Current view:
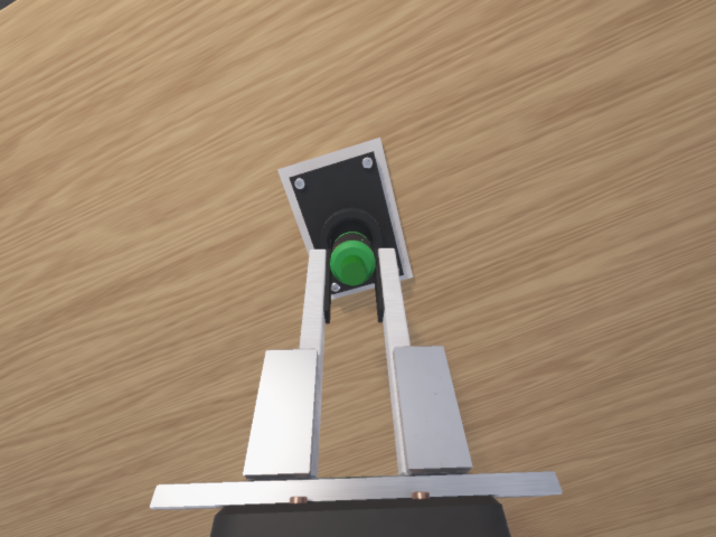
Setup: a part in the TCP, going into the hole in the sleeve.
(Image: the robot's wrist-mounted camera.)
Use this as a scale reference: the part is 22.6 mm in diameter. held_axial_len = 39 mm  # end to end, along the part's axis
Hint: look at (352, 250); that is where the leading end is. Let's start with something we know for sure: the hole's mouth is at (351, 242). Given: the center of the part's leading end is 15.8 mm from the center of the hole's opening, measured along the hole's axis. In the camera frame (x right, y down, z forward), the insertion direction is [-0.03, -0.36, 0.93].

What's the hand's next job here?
It's lined up and straight, so slide it straight in.
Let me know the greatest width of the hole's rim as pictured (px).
43 px
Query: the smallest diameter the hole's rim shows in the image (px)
41 px
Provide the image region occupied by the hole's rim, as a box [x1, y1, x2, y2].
[330, 220, 372, 262]
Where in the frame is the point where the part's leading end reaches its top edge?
(352, 234)
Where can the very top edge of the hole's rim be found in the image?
(351, 220)
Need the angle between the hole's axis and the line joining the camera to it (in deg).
15 degrees
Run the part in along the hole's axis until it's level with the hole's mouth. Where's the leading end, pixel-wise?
(351, 243)
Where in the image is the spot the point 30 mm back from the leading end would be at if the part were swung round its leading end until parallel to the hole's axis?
(352, 267)
